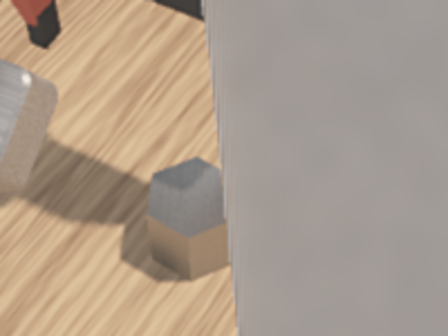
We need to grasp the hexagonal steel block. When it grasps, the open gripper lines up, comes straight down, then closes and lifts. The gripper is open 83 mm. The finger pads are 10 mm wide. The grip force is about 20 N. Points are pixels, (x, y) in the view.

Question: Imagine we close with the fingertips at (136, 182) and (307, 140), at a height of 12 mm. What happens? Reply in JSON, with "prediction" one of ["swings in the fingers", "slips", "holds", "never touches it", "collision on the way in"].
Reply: {"prediction": "never touches it"}
